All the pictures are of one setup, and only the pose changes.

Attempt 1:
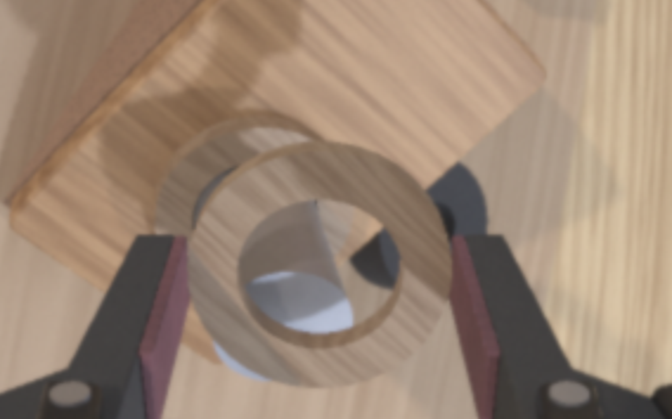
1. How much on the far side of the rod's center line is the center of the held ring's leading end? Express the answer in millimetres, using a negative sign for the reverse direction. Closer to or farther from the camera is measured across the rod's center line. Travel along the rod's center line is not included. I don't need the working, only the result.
-16.8
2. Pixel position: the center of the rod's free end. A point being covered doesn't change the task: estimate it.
(283, 329)
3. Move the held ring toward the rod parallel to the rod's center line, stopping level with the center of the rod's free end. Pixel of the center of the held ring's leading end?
(312, 241)
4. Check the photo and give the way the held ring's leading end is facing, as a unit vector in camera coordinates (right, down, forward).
[0.00, -0.33, 0.94]

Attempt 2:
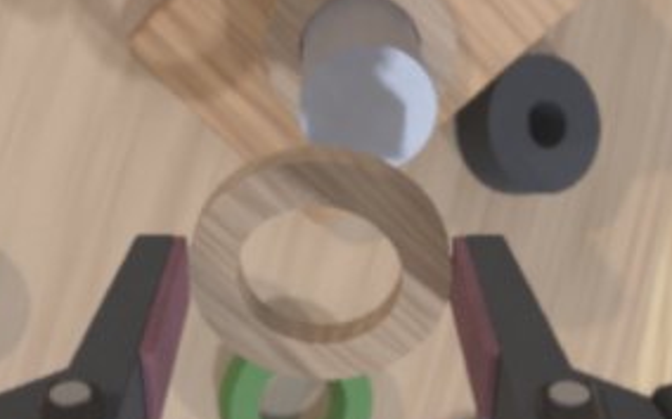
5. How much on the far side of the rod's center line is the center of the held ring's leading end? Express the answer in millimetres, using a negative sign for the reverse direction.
14.4
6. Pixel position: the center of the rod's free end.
(367, 109)
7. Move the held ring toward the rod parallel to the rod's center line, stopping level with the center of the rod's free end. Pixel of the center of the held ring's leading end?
(320, 185)
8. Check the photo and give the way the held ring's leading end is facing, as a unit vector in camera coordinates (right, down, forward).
[0.05, -0.45, 0.89]

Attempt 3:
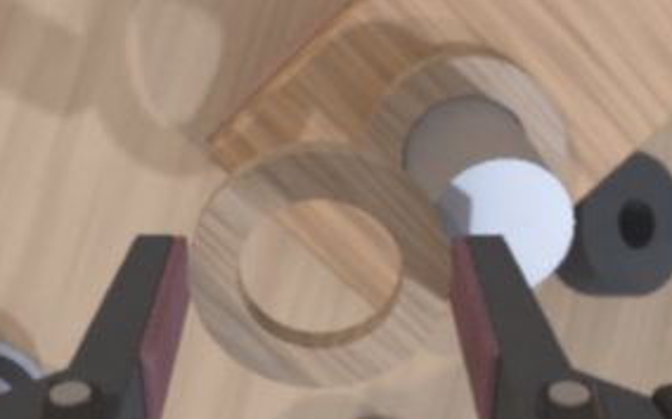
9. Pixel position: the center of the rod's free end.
(501, 229)
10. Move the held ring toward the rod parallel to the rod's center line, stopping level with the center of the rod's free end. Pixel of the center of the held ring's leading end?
(318, 249)
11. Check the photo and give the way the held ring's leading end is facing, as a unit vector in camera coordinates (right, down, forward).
[0.00, -0.33, 0.94]

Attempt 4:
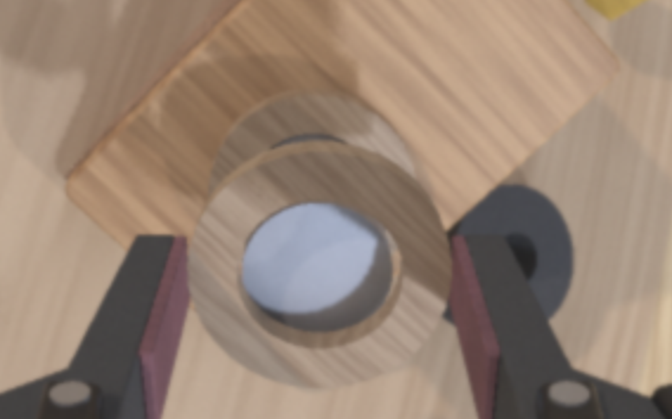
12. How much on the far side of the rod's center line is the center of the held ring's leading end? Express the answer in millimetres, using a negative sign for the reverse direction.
-3.4
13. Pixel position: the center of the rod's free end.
(317, 273)
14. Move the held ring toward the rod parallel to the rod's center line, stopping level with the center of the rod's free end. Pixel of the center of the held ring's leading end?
(319, 255)
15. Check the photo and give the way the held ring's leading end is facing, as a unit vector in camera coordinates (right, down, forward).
[0.00, -0.33, 0.94]

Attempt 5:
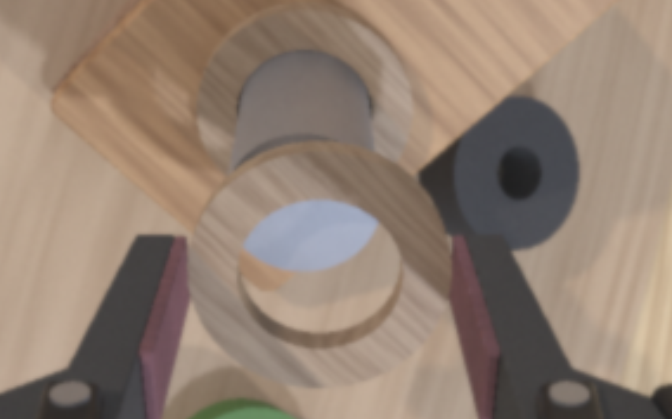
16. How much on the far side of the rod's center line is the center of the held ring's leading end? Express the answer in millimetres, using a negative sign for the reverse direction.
9.2
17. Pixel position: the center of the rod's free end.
(302, 205)
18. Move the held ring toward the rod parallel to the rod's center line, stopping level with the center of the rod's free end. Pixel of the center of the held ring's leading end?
(319, 254)
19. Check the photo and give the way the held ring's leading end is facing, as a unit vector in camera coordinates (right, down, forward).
[0.00, -0.33, 0.94]

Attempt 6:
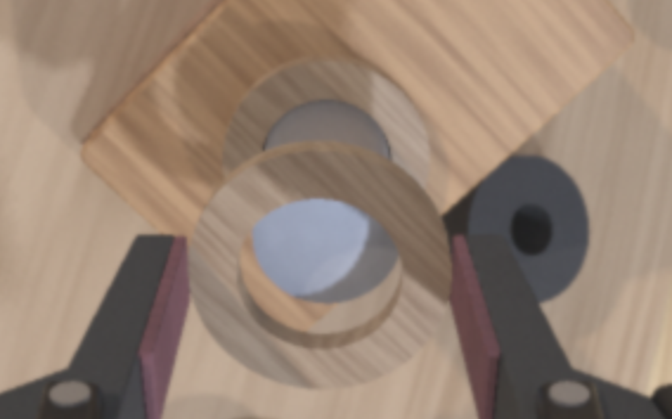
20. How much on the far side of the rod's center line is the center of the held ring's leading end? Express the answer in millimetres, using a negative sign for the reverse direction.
1.8
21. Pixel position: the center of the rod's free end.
(327, 237)
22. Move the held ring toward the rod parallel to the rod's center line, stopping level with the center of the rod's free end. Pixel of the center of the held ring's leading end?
(320, 247)
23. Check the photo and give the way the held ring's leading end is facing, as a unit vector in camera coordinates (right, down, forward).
[0.05, -0.31, 0.95]

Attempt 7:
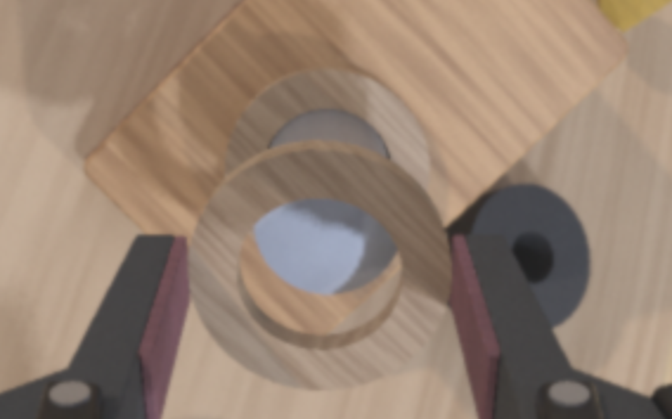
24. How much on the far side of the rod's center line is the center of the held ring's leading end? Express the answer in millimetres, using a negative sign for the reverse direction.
4.6
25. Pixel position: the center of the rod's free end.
(328, 224)
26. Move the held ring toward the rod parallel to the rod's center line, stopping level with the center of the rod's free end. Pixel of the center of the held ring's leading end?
(320, 250)
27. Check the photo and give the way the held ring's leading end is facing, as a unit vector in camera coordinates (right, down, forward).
[0.05, -0.29, 0.96]

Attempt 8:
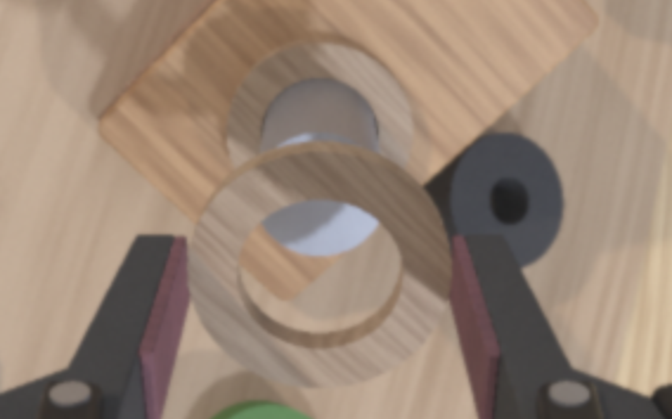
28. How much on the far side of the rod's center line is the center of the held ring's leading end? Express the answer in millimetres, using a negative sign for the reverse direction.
0.0
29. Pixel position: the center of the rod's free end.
(319, 195)
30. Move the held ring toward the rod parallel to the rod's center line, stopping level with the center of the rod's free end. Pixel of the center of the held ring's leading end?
(319, 195)
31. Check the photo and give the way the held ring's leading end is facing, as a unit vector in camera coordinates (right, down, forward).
[0.00, -0.33, 0.94]
